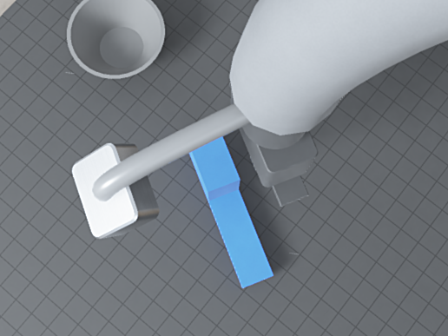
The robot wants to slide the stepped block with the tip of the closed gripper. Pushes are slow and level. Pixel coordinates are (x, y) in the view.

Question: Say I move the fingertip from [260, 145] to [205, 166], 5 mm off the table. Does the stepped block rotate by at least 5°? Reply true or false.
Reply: true
